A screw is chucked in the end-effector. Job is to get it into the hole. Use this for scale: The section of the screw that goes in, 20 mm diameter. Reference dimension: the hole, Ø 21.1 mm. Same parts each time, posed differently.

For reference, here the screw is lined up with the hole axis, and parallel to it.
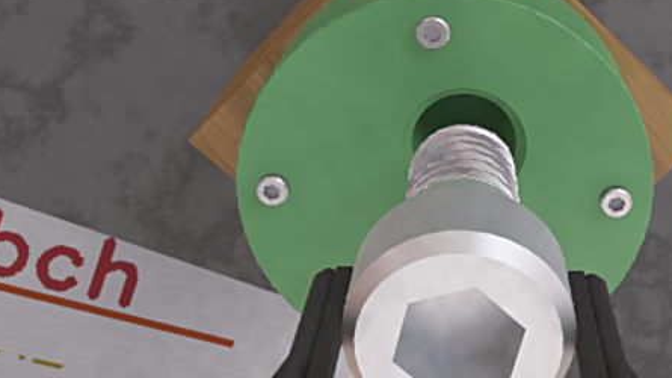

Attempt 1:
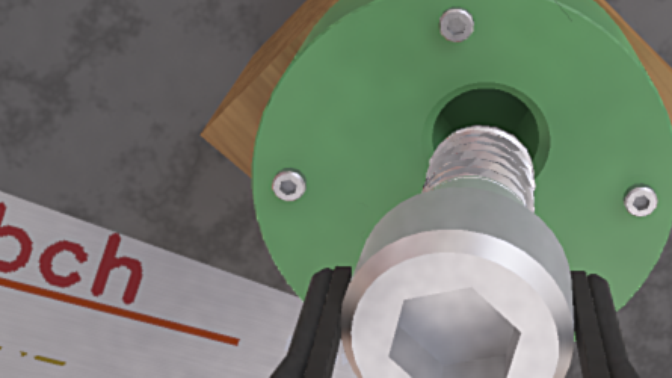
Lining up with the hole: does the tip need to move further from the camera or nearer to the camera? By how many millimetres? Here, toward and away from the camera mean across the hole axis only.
Nearer, 2.7 mm
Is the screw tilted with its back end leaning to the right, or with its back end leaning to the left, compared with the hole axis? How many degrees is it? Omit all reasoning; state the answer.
Left, 5 degrees
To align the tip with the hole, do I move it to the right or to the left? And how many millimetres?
Right, 0.8 mm

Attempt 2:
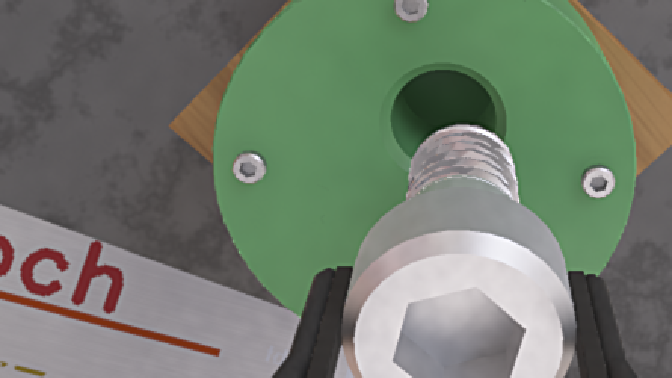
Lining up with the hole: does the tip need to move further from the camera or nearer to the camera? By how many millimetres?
Nearer, 5.4 mm
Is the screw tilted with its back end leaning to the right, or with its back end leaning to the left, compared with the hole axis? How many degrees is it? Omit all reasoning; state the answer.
Right, 1 degree
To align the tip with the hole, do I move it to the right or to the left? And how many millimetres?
Left, 4.6 mm
